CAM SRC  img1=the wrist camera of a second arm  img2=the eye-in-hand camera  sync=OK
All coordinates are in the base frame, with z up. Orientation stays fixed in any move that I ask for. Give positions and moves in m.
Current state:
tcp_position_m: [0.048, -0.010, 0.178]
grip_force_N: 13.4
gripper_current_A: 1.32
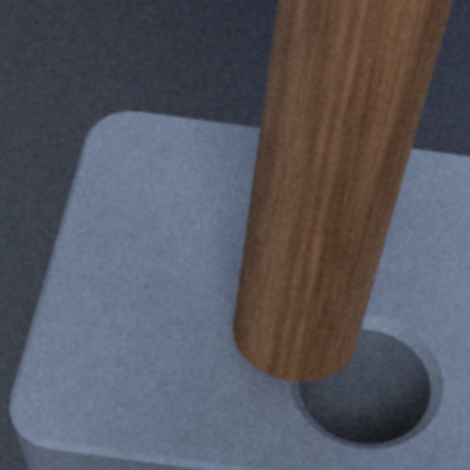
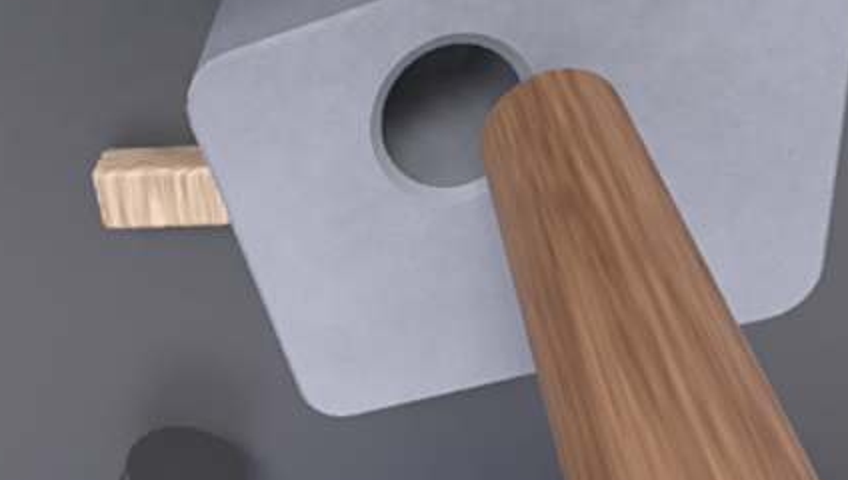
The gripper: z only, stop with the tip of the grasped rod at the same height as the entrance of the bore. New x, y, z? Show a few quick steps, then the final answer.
Now at [0.048, -0.010, 0.178]
Move by [0.000, 0.000, -0.004]
x: 0.048 + 0.000 = 0.048
y: -0.010 + 0.000 = -0.010
z: 0.178 - 0.004 = 0.174
Answer: [0.048, -0.010, 0.174]
